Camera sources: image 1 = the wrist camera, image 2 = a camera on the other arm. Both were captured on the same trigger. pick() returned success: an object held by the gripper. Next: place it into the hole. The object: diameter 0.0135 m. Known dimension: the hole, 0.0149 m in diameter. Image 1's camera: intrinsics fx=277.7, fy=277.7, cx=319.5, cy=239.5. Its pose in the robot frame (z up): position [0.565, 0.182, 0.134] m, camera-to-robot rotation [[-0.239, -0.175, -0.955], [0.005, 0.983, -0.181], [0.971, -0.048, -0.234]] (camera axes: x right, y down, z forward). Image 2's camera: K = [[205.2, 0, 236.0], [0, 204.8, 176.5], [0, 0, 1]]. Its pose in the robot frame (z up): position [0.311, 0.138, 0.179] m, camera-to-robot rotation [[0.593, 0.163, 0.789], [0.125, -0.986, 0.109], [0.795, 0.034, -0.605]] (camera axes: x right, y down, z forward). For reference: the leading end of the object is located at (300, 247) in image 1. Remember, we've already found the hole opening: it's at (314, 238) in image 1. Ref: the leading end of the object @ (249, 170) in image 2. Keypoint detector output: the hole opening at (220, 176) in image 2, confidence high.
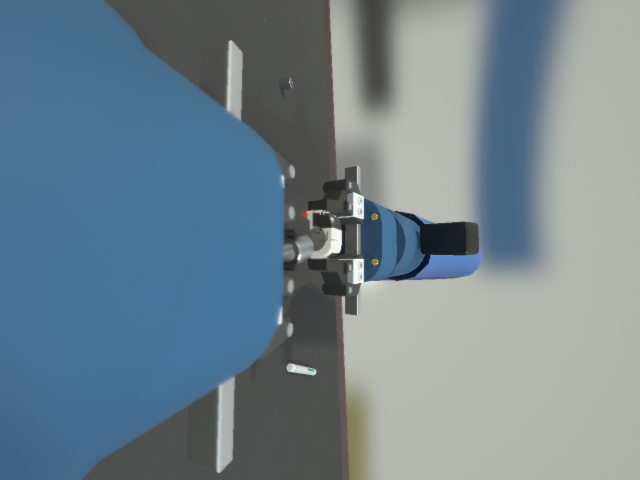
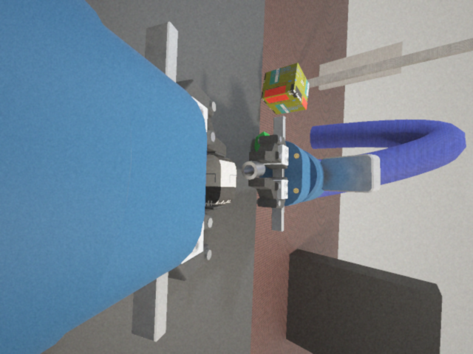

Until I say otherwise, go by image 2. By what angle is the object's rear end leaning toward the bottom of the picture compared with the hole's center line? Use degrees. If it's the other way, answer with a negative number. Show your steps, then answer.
Leading end at (249, 170)
10 mm back along its center line: (254, 169)
If it were straight, that would be at (255, 171)
The difference has a component of 2.1 px toward the top of the picture
At about 1.26 px/mm, that's 2.1 / 1.26 = 1.7 mm
Its rear end leans asin(1.7 / 10) = 10° that way, so its leading end points toward the bottom of the picture
Answer: -10

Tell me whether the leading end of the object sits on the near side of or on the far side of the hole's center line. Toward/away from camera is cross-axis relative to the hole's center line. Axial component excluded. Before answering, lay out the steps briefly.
Image 2: leading end at (249, 170), hole at (220, 176)
Image 1: leading end at (300, 247), hole at (314, 238)
Let g be the gap along the axis, d the offset away from image 2's camera, and s the offset downward in image 2
s ≈ -6.7 mm
In image 2 it looks 20.7 mm out along the axis: 0.58 g - 0.81 d - 0.04 s = 20.7
In image 1 it looks 5.7 mm out along the axis: 0.37 g + 0.89 d + 0.28 s = 5.7
Solving: g = 29.8 mm, d = -3.9 mm
Answer: Near side

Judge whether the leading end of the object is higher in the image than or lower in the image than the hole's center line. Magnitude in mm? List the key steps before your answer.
Leading end at (249, 170), hole at (220, 176)
Gap along the axis ≈ 29.9 mm
Pushed straight in, it lands at (227, 166)
Its miss has a component of 10.6 px toward the top of the picture
Scale that way ≈ 1.58 px/mm
Offset = 10.6 / 1.58 = 6.7 mm
Answer: 6.7 mm higher
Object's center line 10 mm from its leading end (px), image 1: (291, 250)
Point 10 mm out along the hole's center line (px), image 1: (307, 237)
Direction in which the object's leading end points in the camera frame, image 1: [0.35, -0.11, 0.93]
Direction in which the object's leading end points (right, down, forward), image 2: [-0.50, 0.12, -0.86]
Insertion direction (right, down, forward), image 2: [-0.51, -0.05, -0.86]
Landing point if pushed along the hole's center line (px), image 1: (321, 249)

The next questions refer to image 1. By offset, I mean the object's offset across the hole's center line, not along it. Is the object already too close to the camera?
Yes

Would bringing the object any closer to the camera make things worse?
Yes
